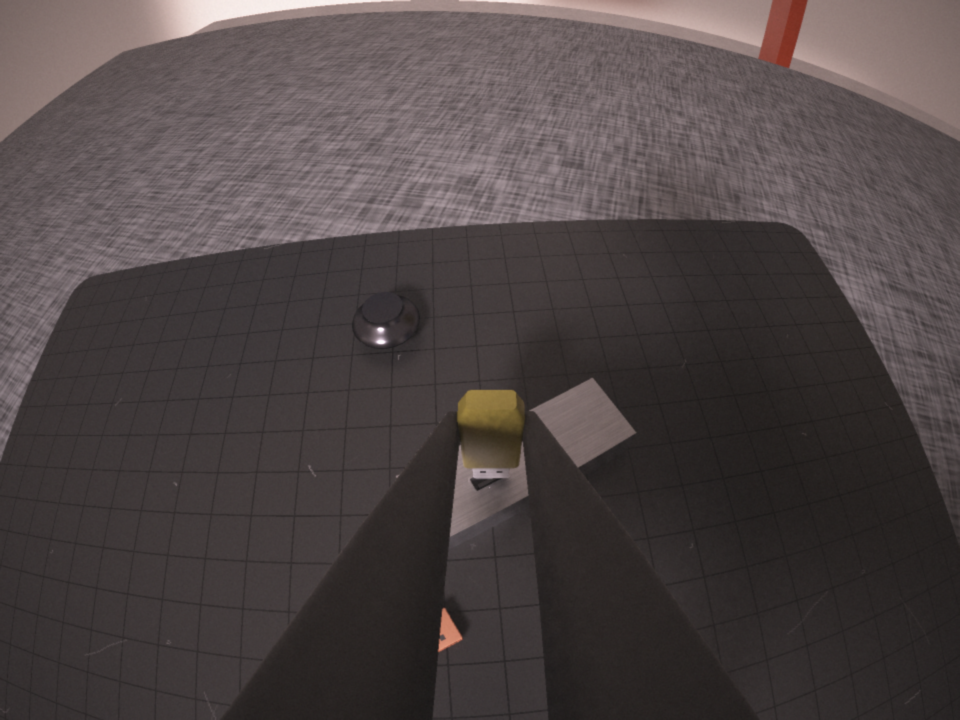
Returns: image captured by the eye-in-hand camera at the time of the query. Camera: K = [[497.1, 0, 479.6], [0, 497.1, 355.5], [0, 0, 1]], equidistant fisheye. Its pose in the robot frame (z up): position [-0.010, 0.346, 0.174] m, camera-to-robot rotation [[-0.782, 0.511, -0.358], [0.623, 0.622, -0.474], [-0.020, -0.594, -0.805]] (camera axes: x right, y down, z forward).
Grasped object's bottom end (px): (491, 472)
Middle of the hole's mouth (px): (489, 476)
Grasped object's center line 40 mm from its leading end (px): (491, 413)
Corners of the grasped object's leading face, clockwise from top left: (473, 466), (508, 466), (509, 478), (473, 478)
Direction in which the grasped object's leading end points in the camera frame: [0.02, 0.59, 0.80]
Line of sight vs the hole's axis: 22°
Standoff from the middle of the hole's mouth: 3 mm
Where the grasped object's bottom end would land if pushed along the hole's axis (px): (491, 476)
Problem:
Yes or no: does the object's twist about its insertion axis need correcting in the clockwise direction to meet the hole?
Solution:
No
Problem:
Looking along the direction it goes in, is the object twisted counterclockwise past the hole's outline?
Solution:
No.
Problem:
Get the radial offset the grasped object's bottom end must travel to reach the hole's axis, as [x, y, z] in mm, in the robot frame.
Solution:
[0.7, -0.2, 0.0]
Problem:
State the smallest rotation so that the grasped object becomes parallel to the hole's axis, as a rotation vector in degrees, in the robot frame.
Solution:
[0, 0, 0]
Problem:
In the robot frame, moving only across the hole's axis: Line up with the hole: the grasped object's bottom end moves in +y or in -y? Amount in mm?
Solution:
0 mm
